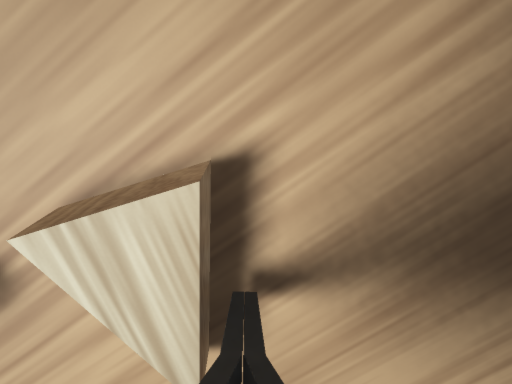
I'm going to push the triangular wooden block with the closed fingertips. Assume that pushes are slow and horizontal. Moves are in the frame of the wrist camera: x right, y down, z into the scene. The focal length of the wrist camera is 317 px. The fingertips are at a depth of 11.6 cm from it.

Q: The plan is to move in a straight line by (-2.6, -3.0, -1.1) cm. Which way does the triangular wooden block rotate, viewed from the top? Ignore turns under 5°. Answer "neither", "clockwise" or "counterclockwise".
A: counterclockwise
